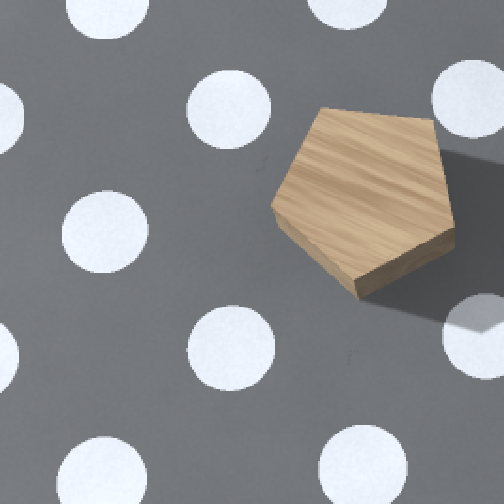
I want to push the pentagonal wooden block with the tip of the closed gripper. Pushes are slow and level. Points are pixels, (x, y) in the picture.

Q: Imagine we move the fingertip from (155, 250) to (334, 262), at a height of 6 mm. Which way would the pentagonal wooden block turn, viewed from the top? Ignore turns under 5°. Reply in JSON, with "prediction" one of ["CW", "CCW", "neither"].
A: {"prediction": "CCW"}
